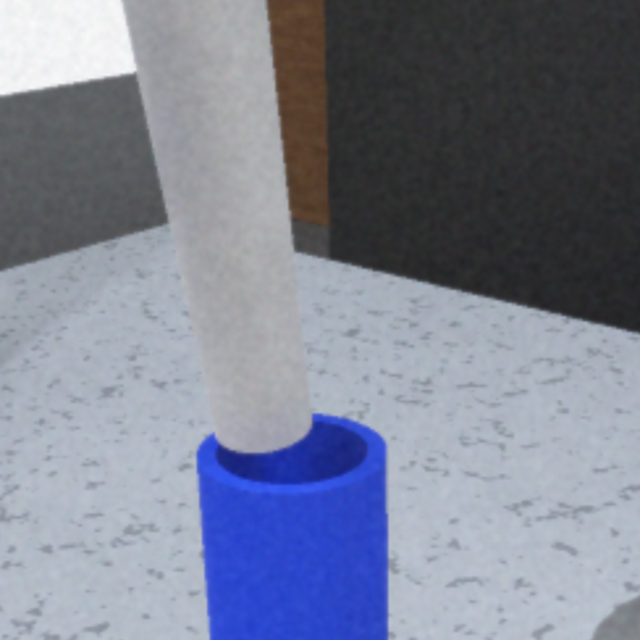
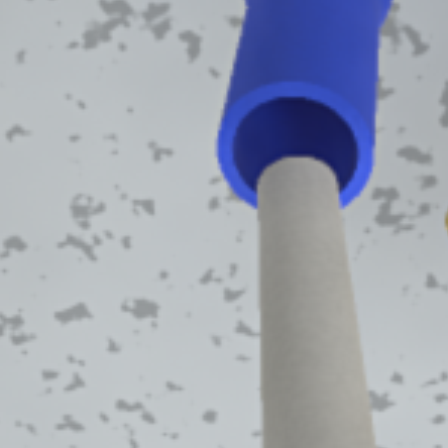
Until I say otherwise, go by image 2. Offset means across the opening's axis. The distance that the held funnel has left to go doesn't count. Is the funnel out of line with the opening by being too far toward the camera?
No

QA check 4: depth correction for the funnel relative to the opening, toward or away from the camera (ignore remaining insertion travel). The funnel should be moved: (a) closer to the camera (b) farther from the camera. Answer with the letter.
a

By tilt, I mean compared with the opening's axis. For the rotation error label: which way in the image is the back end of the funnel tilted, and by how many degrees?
Right, 8°

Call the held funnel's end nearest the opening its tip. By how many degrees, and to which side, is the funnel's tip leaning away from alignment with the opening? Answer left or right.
8 degrees, left

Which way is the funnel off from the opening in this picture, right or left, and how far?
Right, 1 mm

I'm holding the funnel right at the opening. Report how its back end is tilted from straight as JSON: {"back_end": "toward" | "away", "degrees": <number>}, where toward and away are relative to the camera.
{"back_end": "away", "degrees": 7}
